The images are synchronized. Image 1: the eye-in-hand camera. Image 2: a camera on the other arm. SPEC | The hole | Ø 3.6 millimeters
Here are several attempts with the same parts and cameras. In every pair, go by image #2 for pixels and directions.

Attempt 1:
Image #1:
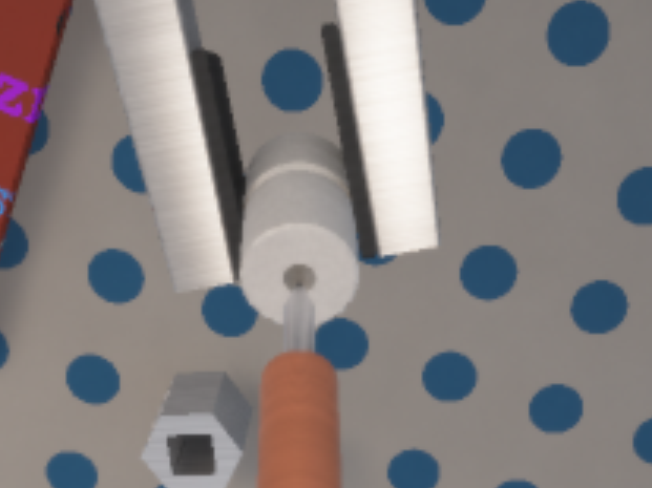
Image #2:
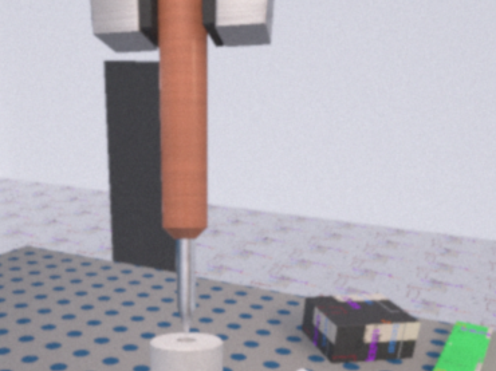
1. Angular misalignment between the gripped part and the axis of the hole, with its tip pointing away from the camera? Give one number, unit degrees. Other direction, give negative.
-0.2

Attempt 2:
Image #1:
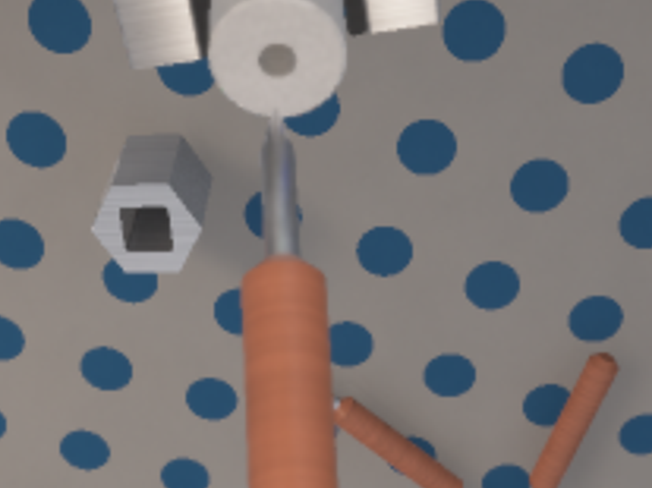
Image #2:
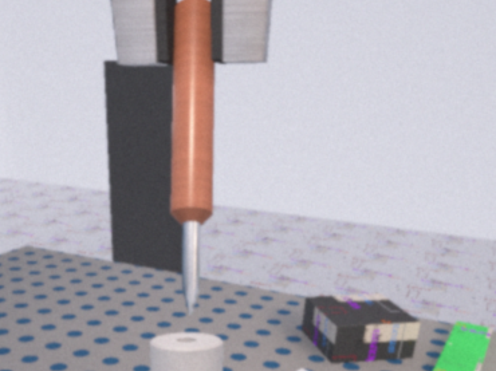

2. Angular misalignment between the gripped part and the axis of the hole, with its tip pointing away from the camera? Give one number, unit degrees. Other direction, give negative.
-18.2

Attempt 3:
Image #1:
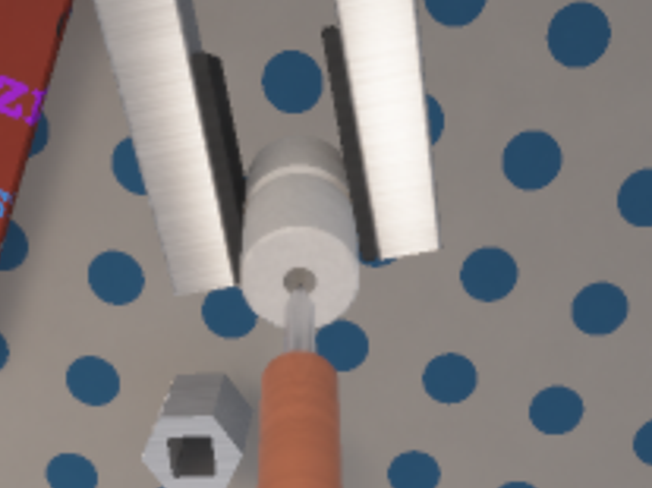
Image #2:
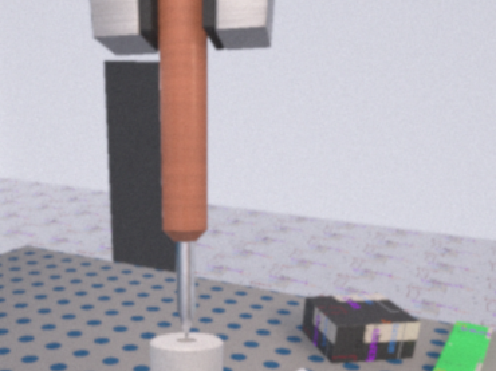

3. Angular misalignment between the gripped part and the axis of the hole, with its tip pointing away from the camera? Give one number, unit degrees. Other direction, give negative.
0.0

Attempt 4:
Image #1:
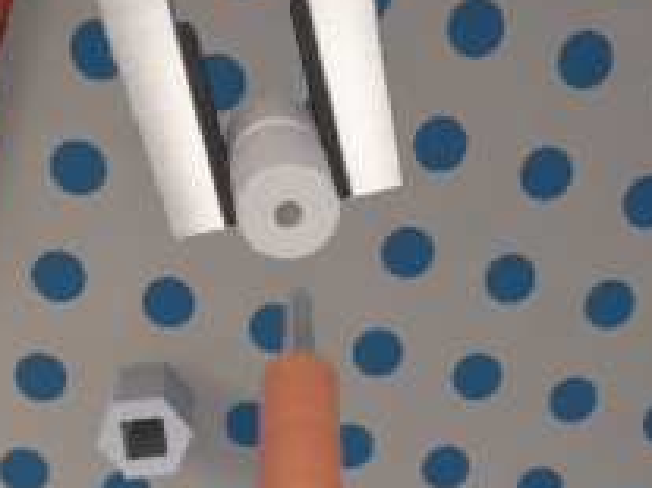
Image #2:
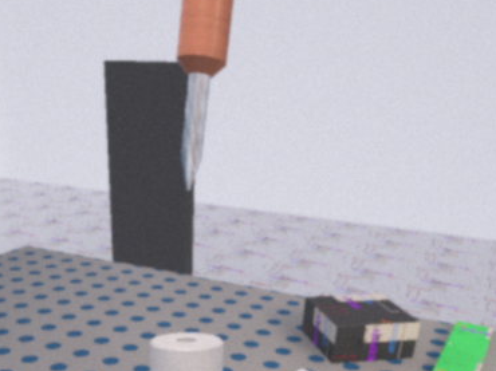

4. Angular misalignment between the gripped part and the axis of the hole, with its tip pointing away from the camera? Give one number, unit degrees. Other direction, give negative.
-0.6

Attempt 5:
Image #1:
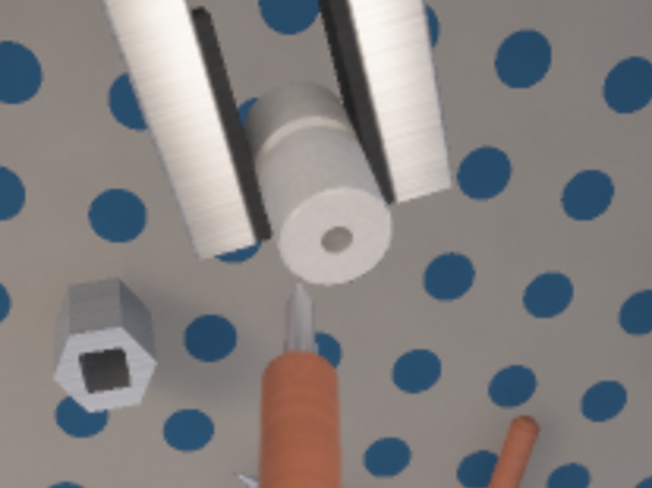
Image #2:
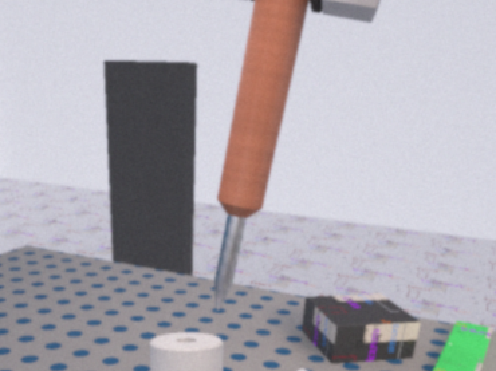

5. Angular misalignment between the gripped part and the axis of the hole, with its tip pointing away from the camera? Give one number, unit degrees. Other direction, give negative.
9.4

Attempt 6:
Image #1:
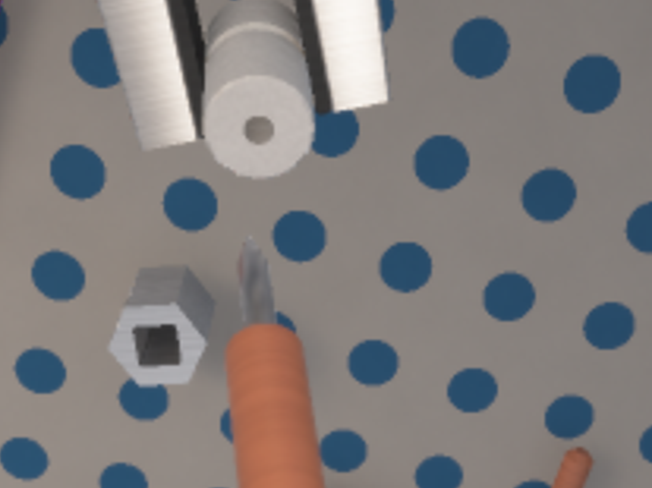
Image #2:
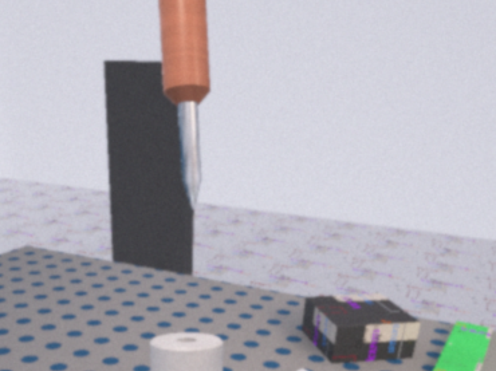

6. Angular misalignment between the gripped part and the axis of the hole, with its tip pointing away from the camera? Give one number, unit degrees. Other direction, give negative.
-5.7
